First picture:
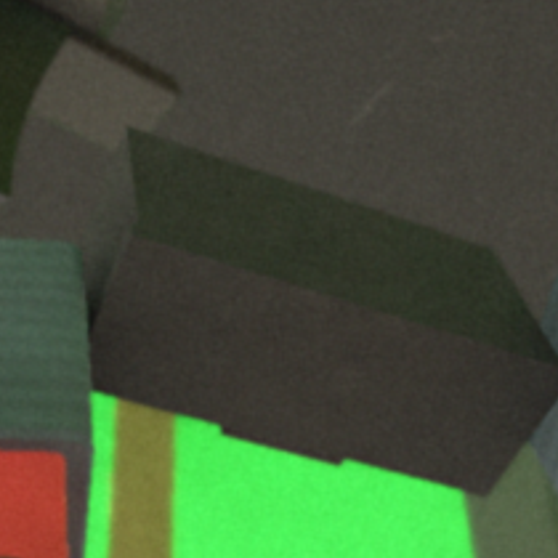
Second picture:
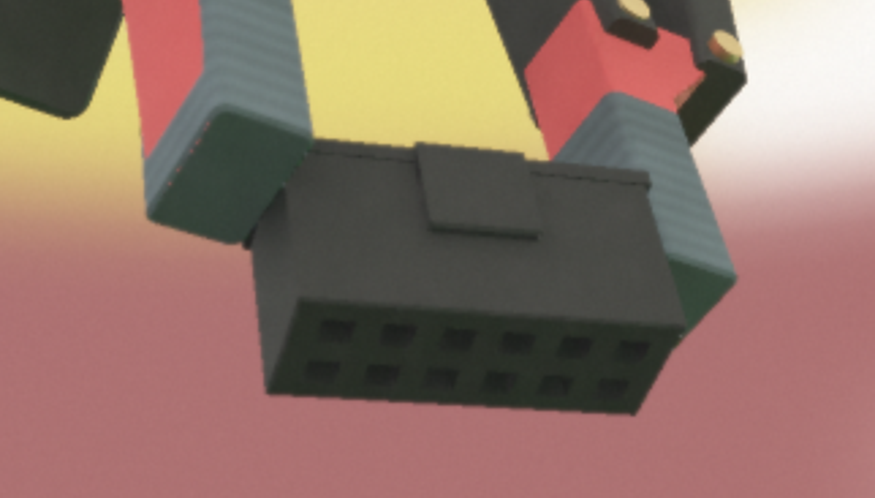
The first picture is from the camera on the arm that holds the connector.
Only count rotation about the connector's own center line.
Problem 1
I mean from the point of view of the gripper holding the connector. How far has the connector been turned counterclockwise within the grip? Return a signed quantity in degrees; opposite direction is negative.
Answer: -15.6
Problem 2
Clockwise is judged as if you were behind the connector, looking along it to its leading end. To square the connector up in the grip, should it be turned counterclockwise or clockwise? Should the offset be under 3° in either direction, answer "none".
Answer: counterclockwise
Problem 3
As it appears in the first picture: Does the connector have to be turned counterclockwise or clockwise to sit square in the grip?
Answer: counterclockwise
